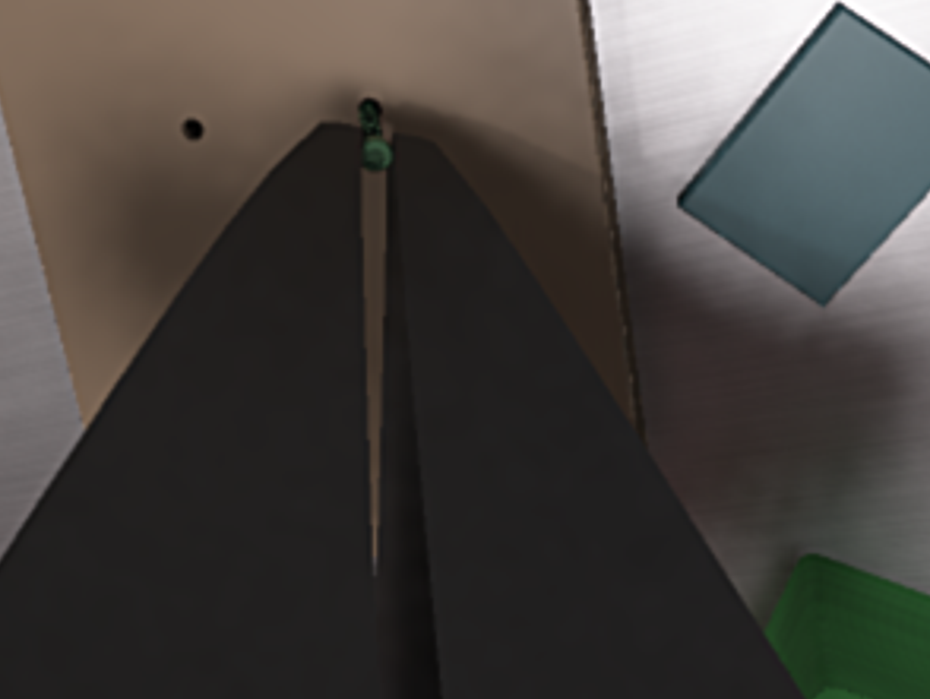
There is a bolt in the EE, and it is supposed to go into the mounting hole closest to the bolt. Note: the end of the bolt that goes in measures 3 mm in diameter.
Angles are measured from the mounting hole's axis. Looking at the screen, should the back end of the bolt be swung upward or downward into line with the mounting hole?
upward
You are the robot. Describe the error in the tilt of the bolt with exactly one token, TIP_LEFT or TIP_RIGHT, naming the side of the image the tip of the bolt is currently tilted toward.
TIP_LEFT
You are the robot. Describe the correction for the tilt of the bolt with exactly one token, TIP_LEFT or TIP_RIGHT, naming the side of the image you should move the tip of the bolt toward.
TIP_RIGHT
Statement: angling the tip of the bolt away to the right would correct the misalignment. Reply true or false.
true
